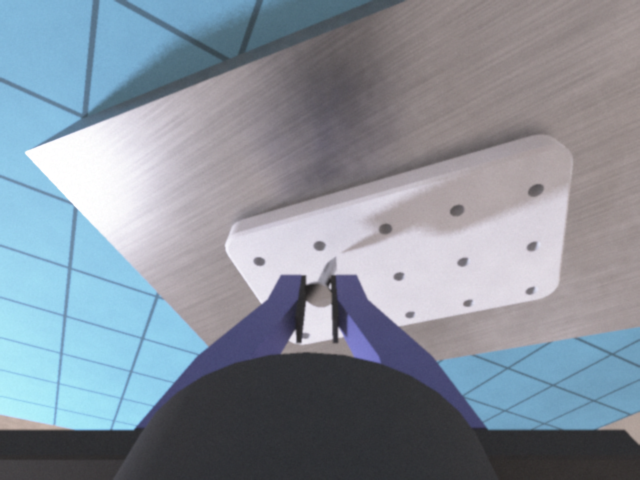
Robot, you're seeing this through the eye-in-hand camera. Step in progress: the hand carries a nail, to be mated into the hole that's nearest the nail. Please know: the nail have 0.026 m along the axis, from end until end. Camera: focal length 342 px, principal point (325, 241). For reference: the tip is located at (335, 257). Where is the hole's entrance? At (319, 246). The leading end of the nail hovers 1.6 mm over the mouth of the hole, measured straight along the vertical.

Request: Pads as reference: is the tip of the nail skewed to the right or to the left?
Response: right
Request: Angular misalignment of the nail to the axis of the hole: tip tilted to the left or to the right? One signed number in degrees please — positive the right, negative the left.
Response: 15
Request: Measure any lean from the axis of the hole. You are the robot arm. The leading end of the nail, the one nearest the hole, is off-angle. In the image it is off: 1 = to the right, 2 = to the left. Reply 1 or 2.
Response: 1
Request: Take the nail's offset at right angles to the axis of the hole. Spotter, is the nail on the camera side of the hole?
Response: No
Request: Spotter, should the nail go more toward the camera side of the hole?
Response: Yes
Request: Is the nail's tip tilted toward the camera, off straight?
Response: No.
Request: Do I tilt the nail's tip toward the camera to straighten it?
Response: Yes.
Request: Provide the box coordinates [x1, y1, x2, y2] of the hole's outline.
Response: [313, 241, 326, 251]
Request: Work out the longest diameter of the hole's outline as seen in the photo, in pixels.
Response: 13
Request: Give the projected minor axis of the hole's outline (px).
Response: 10
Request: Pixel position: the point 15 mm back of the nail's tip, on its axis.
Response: (326, 277)
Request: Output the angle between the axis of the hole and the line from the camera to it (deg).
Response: 40
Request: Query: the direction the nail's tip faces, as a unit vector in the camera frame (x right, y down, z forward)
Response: [0.28, -0.50, 0.82]
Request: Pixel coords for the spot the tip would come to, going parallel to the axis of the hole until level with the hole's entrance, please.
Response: (335, 254)
